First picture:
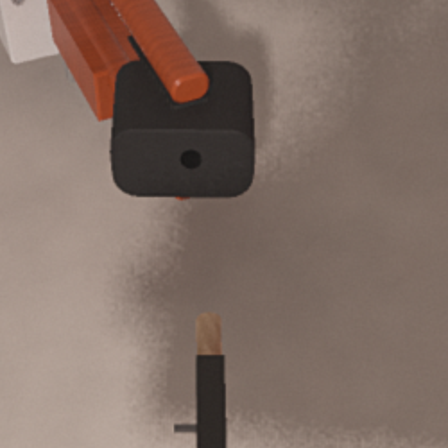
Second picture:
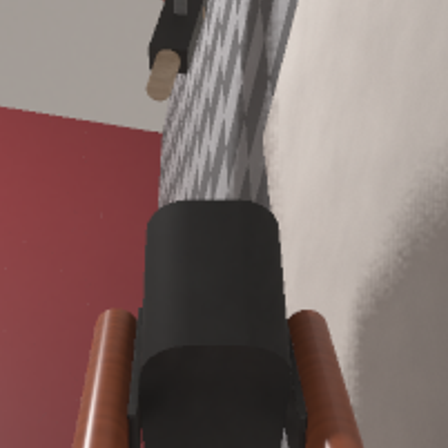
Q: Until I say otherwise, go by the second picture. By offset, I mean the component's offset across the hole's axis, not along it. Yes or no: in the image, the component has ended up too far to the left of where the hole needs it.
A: Yes
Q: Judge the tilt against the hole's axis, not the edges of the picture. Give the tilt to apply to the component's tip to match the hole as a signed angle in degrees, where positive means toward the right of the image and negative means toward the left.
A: +10°
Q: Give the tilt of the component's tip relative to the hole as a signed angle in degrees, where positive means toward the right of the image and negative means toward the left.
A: -10°
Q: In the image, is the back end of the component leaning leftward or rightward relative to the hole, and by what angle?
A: Rightward, 10°
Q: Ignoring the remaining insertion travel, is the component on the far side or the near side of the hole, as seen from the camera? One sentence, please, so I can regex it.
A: It is on the far side.
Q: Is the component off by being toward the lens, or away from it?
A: Away from the lens, 5 mm.
